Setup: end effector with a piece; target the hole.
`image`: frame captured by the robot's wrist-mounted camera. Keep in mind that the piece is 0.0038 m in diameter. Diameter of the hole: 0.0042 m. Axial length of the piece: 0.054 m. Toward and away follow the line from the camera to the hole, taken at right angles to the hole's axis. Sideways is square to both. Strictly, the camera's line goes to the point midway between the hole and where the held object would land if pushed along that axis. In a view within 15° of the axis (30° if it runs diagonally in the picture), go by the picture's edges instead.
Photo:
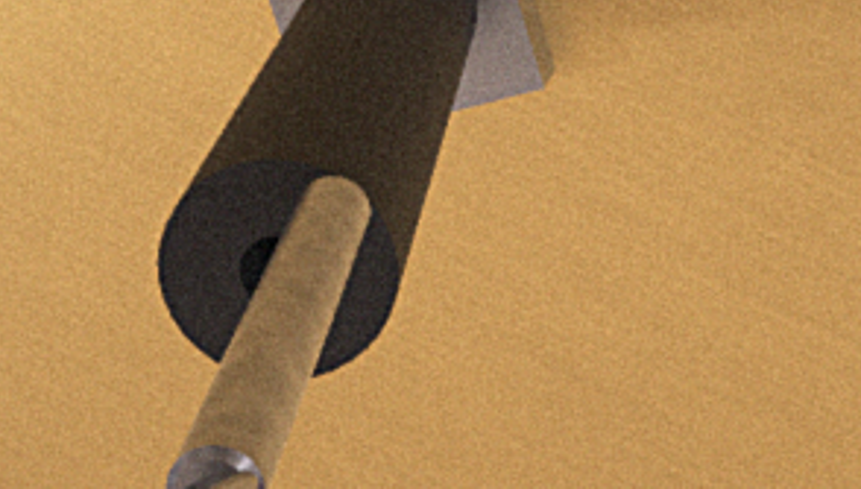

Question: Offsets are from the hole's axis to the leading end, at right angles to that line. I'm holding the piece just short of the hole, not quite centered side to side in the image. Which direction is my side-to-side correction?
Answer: Leftward.
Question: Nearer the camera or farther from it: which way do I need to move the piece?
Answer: Farther from it.
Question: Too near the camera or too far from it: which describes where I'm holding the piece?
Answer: Too near the camera.
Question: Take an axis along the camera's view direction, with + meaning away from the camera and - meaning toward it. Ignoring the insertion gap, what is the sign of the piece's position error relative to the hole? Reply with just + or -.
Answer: -
